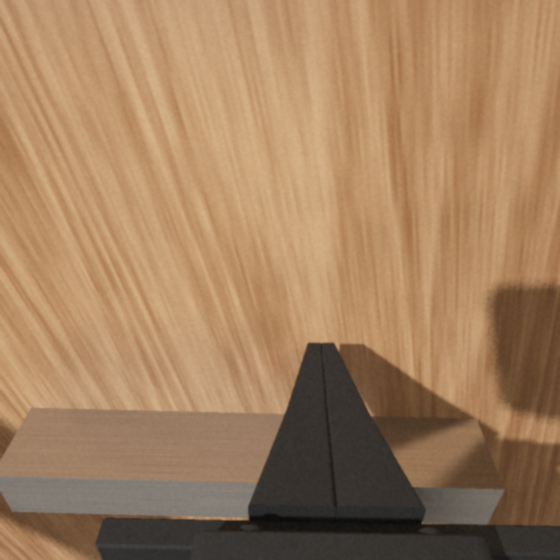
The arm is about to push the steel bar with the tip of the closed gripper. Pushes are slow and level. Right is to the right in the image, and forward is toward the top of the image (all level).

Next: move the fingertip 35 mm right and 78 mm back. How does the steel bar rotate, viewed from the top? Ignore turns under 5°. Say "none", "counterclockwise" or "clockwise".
clockwise

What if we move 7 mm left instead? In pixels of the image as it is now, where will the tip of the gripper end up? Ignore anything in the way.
(298, 351)
